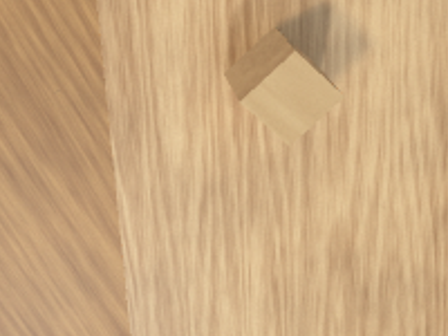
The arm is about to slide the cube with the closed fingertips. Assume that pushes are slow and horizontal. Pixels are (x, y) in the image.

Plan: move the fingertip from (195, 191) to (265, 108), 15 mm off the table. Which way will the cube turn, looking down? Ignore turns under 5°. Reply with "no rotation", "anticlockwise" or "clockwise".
no rotation
